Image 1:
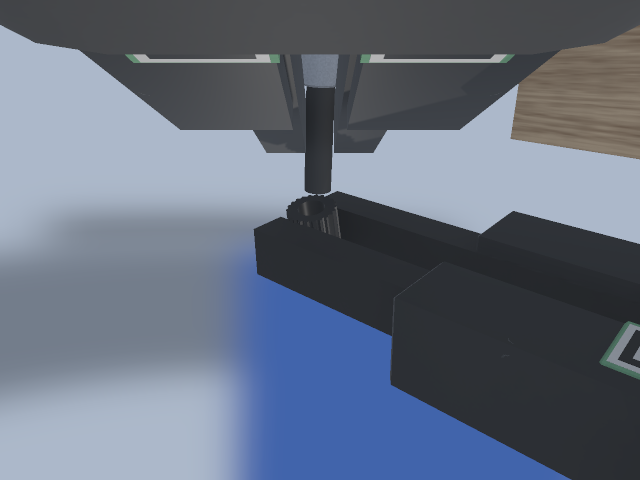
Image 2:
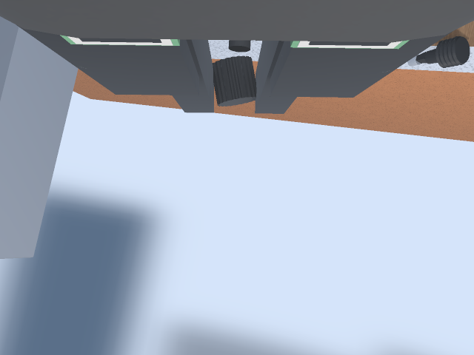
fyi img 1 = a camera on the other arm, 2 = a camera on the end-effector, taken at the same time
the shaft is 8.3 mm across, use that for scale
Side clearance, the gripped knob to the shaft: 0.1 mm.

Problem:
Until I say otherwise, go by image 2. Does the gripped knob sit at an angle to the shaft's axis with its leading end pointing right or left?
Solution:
Left

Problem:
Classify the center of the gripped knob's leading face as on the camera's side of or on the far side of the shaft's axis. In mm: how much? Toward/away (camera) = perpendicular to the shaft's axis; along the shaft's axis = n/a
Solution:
0.0 mm

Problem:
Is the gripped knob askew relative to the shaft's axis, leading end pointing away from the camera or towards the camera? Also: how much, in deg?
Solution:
Towards, 0.2 deg

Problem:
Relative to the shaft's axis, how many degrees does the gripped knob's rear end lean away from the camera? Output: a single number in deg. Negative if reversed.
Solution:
0.2

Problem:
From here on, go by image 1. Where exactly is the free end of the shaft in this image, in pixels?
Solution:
(317, 189)

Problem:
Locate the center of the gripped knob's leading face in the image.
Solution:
(311, 207)

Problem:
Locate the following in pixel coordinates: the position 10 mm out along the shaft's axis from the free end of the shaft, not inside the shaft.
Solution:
(316, 219)

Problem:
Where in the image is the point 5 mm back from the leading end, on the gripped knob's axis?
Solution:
(313, 221)

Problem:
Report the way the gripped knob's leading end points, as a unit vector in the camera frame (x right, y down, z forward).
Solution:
[-0.12, -0.80, -0.58]

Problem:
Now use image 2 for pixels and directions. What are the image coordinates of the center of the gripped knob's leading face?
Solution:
(231, 62)

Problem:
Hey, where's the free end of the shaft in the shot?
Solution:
(239, 49)

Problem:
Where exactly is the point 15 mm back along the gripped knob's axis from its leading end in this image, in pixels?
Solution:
(238, 101)

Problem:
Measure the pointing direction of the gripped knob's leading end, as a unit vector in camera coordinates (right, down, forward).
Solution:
[-0.18, -0.98, -0.03]

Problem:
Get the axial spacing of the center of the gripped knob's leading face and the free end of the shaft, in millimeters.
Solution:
5.3 mm

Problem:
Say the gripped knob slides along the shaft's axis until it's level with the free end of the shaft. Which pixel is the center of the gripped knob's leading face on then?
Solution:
(232, 48)

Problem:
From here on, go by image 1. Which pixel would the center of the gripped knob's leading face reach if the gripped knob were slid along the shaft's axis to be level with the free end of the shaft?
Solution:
(311, 191)
